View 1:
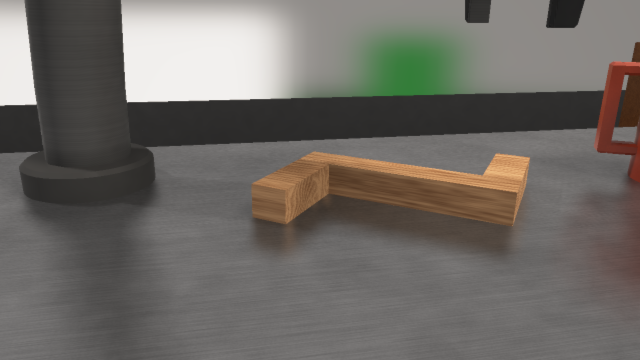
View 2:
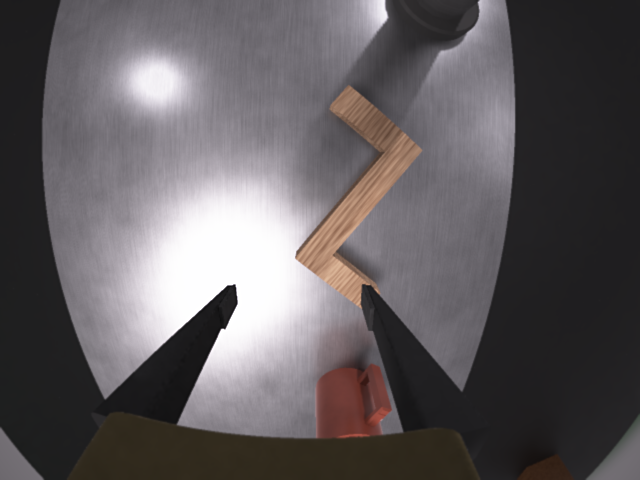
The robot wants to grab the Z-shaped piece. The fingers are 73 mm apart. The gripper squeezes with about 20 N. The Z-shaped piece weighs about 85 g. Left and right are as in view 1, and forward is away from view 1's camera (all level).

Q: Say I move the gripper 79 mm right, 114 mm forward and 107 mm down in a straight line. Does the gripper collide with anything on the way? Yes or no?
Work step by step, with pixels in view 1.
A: Path of the gripper's tip: [513, 25] to [542, 156]
Height above the table: 117 mm to 10 mm
Nothing is in the way.
Answer: No
